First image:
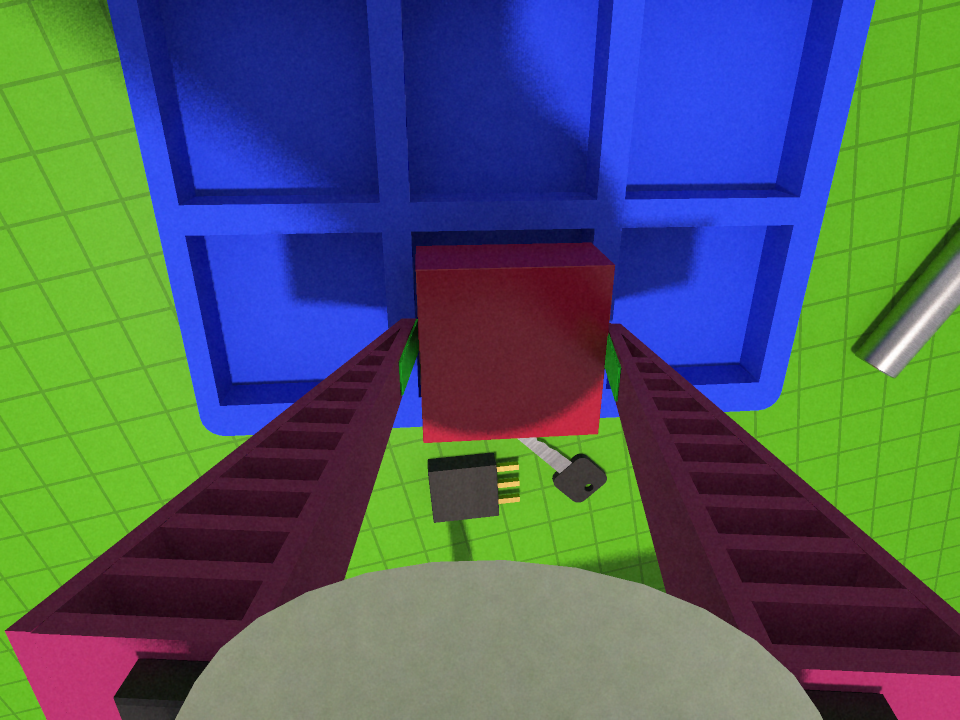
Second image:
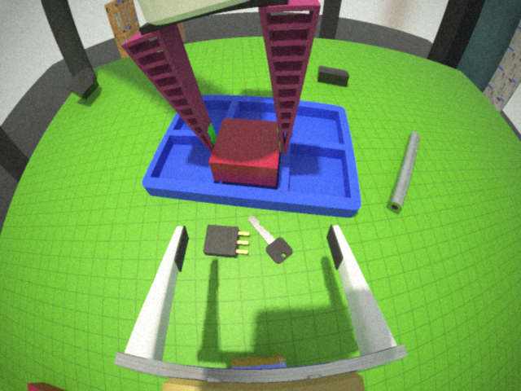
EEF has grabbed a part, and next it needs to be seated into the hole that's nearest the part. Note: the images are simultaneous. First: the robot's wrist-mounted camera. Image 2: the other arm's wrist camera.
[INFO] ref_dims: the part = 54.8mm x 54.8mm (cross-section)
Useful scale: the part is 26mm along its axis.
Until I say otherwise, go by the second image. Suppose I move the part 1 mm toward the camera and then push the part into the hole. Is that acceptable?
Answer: Not yet. That move goes the wrong way. Shift the part 1 mm away from the camera. Then slide it straight in.

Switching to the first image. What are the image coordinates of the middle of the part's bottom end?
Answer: (503,326)

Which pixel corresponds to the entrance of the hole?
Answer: (502,316)

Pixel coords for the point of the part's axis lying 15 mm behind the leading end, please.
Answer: (509,344)

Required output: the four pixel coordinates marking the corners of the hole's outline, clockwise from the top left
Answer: (411,231), (594,228), (581,390), (418,397)

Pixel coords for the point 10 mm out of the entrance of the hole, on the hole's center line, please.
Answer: (506,327)

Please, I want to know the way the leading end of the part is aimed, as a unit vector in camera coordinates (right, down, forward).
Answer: [-0.10, -0.42, 0.90]

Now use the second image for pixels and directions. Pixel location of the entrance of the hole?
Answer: (249,161)

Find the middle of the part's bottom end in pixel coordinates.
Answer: (248,159)

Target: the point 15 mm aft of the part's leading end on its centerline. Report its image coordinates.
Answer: (248,148)

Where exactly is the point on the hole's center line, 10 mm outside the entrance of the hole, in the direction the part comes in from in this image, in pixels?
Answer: (249,154)

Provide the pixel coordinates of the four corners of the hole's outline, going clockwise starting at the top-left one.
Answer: (226,137), (282,142), (277,189), (213,183)

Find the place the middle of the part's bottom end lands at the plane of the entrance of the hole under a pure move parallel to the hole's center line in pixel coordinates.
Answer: (249,162)

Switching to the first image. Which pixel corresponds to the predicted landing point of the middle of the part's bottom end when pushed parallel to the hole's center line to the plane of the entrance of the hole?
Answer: (501,321)
